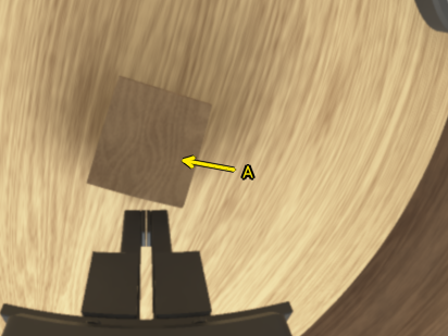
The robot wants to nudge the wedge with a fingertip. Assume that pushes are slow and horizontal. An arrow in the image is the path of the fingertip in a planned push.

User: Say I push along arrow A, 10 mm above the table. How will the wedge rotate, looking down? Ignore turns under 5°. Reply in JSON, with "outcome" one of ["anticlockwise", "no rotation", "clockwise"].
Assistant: {"outcome": "no rotation"}
